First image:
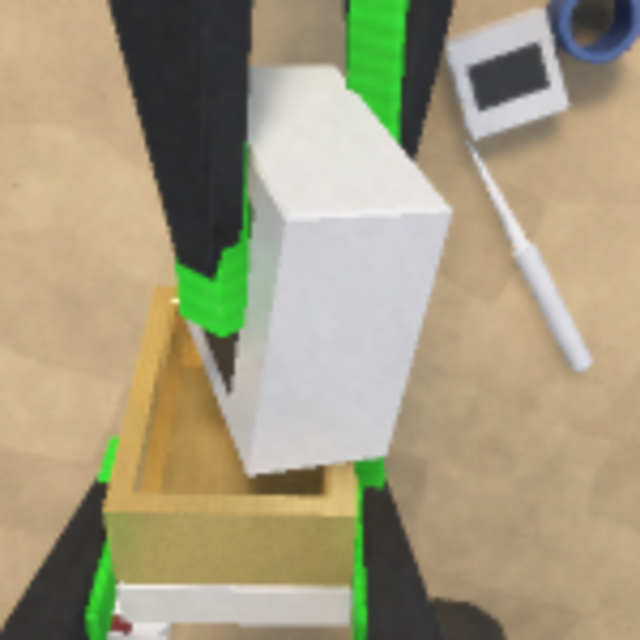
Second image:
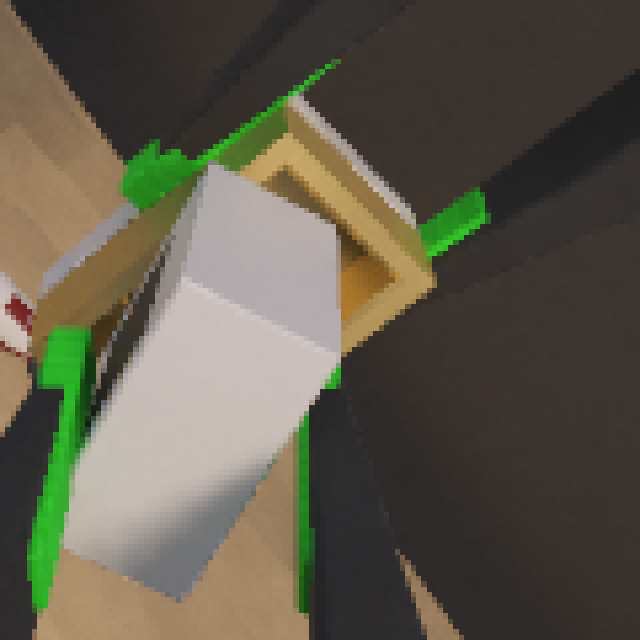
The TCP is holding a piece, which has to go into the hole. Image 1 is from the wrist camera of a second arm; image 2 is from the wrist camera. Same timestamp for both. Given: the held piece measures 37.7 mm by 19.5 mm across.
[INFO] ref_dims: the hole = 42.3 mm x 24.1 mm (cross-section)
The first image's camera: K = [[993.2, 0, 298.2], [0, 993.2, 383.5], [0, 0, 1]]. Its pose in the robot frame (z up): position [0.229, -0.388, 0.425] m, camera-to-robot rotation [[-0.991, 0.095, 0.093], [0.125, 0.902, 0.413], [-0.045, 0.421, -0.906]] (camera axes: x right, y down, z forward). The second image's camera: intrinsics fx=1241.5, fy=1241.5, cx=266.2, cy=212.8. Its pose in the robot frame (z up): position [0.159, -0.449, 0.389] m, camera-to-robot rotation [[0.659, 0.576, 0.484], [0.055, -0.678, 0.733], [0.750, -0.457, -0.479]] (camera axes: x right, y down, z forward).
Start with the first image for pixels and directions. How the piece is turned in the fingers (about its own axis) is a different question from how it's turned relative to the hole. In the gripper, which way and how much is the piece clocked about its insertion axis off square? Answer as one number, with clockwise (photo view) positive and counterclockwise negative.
28°
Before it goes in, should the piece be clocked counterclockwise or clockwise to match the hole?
clockwise
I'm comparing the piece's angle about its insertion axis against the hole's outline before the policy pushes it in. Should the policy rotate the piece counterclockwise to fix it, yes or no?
No.
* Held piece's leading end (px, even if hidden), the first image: [275, 377]
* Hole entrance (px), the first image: [242, 385]
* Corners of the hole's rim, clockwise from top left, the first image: [176, 300], [324, 303], [324, 491], [139, 488]
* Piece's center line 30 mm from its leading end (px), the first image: [304, 195]
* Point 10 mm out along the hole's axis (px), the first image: [239, 331]
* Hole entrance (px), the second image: [230, 318]
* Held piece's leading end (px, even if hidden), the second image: [210, 302]
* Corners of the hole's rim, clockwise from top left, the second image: [67, 352], [285, 171], [396, 282], [181, 449]
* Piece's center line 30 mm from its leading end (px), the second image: [189, 411]
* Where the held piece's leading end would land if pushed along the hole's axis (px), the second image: [210, 294]
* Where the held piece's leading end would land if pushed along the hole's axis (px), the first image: [275, 388]
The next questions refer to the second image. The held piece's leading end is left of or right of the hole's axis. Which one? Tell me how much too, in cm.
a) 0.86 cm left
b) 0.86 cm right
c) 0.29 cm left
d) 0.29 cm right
c
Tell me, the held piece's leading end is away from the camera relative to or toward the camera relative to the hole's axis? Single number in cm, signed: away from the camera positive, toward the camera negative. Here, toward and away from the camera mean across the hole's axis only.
-0.40
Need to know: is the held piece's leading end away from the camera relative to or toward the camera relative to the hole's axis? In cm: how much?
Toward, 0.40 cm
